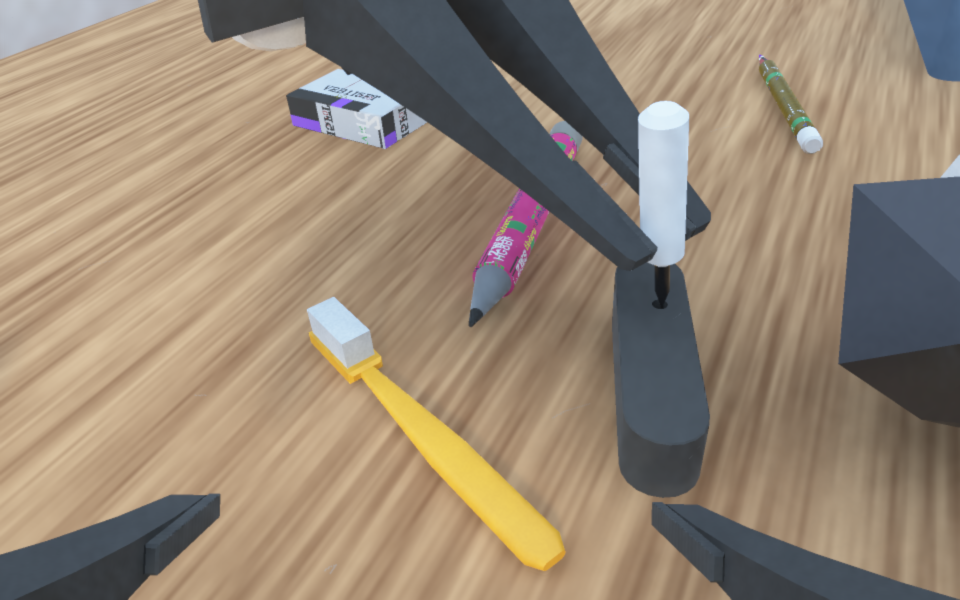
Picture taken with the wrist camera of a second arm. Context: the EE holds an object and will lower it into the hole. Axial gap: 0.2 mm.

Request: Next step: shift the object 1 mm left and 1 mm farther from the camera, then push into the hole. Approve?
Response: Not yet. Tilt the object's upper end 4° right and 6° farther from the camera, pivoting on its tip. Then make that move, and guide it straight in.

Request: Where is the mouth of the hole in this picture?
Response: [659, 304]

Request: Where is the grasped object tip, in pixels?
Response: [662, 306]

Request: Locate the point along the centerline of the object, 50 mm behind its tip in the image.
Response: [663, 142]

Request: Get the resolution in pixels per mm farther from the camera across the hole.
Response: 2.3

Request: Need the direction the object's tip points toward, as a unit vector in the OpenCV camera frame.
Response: [0.16, 0.73, 0.66]

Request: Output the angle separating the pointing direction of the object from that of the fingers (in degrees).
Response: 68°

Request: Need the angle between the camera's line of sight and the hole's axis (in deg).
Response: 52°

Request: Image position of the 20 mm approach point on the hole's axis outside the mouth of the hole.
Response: [666, 242]

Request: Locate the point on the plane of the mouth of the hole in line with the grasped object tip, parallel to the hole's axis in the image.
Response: [661, 306]

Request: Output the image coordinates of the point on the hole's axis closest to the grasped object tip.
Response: [659, 303]
